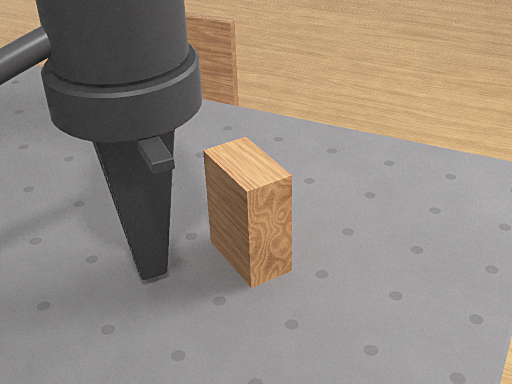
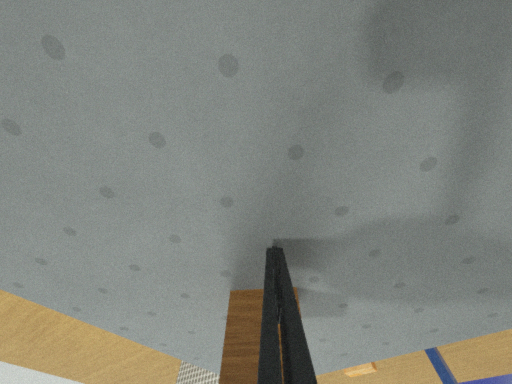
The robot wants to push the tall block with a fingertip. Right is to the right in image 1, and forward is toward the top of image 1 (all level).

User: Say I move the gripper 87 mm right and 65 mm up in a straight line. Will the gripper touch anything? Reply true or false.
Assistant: true
